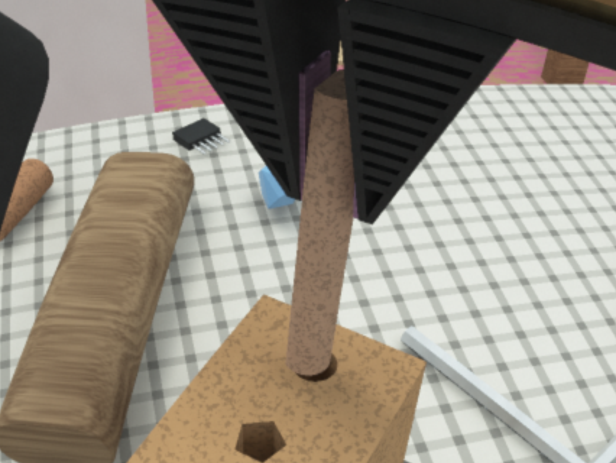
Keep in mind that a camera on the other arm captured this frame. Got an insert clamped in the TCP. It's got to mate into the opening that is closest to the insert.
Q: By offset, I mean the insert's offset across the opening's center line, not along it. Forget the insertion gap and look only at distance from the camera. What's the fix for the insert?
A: Move it away from the camera.

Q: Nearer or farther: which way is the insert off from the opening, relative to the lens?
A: Nearer

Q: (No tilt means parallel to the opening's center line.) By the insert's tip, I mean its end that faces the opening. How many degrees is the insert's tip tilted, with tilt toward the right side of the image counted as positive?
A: -3°

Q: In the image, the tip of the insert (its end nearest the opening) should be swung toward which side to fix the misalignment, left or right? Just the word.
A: right

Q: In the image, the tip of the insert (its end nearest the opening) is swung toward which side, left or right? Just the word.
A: left

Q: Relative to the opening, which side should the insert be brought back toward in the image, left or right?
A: Right

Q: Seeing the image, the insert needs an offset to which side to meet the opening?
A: The right
